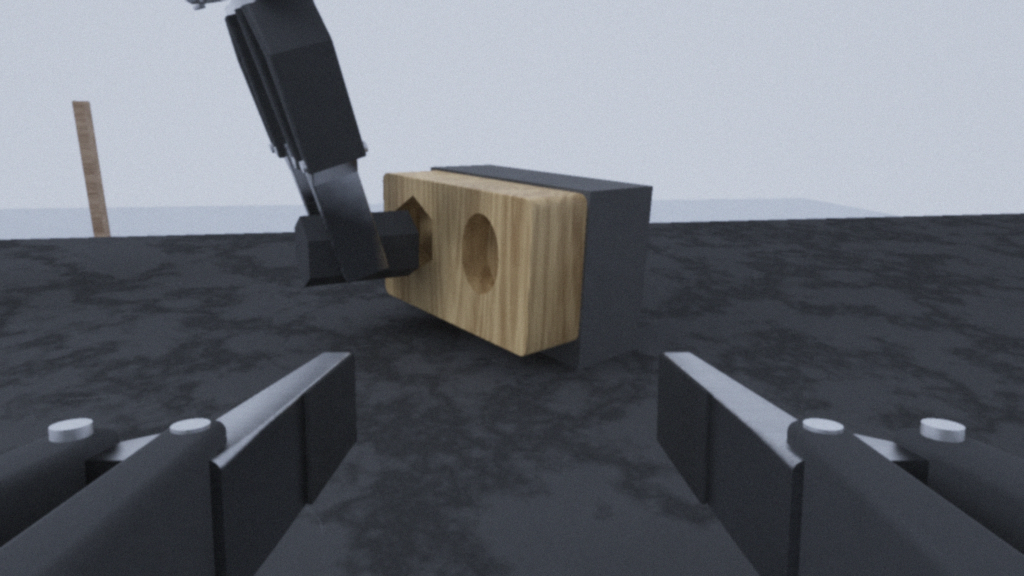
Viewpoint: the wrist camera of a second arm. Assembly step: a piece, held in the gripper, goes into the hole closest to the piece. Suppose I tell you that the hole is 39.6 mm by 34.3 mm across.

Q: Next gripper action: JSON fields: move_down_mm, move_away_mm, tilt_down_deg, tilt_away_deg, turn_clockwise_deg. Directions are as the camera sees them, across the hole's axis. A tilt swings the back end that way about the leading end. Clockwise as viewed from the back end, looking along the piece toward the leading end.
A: {"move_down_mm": -4.3, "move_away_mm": -1.6, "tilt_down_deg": 3, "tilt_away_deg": -10, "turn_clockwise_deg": -2}
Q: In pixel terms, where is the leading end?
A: (408, 243)
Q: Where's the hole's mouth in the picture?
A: (413, 234)
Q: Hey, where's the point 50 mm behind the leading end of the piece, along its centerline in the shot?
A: (306, 251)
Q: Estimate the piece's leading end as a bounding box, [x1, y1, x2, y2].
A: [397, 211, 419, 274]
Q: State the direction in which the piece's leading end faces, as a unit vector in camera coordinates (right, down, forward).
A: [0.87, -0.11, 0.48]
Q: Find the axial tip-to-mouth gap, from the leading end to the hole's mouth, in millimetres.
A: 3 mm
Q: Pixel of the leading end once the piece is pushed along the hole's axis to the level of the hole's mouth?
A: (413, 242)
